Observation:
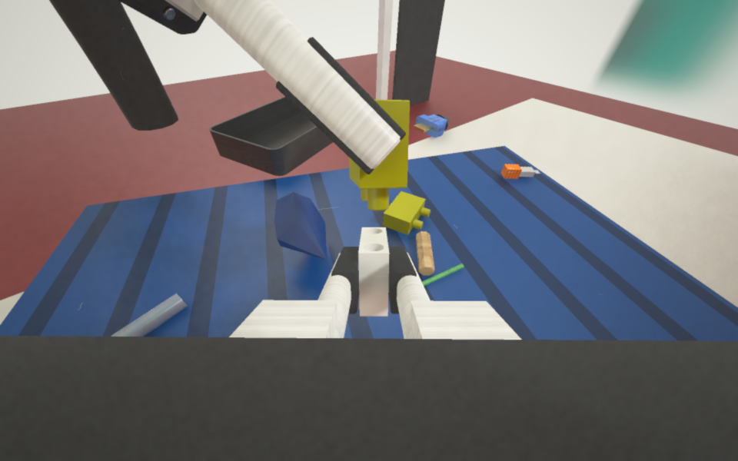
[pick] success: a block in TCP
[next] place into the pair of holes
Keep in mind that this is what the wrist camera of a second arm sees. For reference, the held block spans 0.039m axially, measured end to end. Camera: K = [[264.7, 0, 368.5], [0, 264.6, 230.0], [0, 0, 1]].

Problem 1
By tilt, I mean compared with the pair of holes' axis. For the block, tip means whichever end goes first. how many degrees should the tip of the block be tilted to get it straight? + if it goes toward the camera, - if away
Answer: -2°

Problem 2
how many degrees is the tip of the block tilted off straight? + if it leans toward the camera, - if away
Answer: +2°

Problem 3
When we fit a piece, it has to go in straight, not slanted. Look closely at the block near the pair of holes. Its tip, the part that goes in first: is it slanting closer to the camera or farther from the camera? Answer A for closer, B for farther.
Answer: A
